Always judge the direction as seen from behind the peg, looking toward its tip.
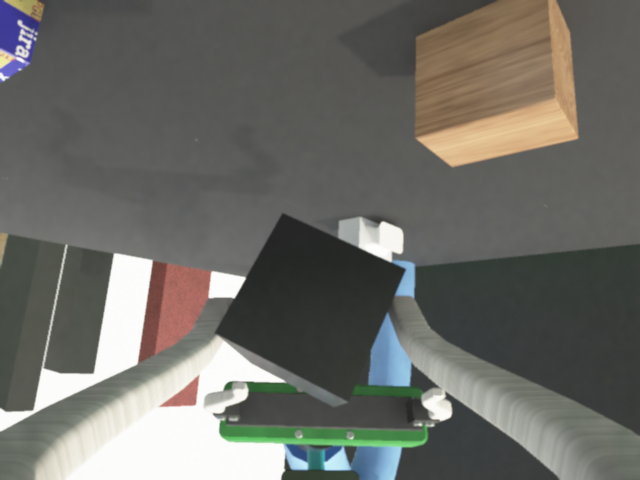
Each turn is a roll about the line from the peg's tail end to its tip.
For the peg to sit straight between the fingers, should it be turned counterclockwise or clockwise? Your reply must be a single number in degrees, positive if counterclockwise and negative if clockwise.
27
